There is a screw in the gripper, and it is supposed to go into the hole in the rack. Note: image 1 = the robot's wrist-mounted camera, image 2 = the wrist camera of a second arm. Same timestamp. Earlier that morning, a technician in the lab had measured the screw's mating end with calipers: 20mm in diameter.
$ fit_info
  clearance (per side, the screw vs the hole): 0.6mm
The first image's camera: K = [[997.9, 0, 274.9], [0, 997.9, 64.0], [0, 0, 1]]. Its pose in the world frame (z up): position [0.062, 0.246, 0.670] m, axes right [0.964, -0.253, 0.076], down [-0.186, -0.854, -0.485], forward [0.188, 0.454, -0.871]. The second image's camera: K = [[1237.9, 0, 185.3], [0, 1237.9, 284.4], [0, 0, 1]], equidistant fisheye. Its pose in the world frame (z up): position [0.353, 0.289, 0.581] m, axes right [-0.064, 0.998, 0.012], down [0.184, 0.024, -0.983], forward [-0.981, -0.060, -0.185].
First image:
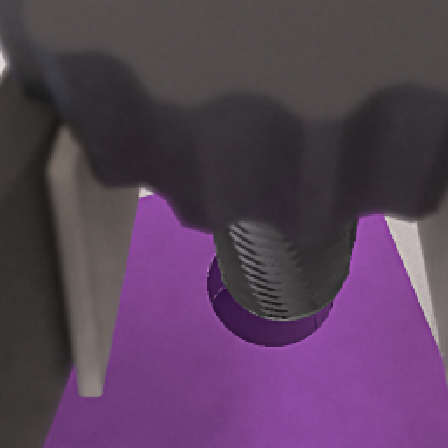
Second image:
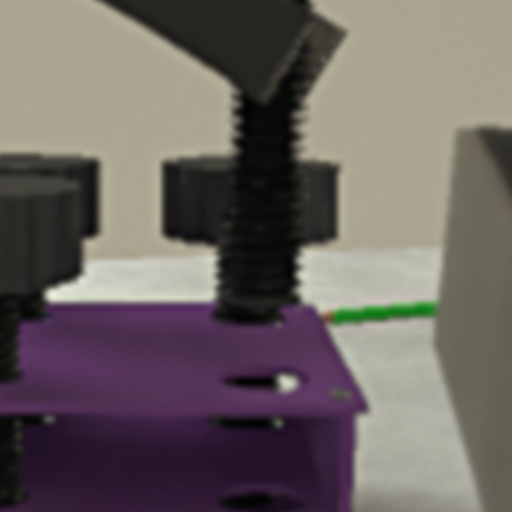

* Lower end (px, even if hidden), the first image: (283, 257)
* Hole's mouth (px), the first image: (272, 281)
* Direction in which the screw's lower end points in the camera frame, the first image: [0.00, 0.49, 0.87]
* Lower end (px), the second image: (258, 302)
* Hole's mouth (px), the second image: (264, 377)
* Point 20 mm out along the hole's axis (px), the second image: (266, 290)
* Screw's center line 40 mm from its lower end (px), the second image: (267, 120)
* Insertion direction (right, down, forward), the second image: [-0.01, 0.98, 0.18]
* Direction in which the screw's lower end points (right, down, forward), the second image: [-0.04, 0.99, 0.11]
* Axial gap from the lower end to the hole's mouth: 17.3 mm
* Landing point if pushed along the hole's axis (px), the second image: (257, 377)
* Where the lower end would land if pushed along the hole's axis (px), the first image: (275, 291)
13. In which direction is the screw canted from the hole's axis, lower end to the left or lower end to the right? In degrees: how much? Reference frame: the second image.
Left, 1°
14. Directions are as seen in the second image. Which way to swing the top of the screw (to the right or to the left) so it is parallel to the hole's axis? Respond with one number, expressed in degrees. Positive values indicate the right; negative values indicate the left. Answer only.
-1
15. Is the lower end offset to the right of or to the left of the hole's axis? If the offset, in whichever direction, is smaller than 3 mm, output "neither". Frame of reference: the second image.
neither
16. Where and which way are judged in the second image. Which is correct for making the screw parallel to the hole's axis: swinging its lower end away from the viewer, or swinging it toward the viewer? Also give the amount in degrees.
Away, 4°
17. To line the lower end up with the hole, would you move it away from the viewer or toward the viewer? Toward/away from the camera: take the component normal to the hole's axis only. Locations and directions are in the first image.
Away
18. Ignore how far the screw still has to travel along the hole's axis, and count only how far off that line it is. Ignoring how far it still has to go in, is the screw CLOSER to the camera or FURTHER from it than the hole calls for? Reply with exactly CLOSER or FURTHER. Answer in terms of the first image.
CLOSER
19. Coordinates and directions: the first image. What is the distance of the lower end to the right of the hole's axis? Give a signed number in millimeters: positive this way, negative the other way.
+0.9
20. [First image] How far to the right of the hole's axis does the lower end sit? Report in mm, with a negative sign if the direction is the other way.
+0.9
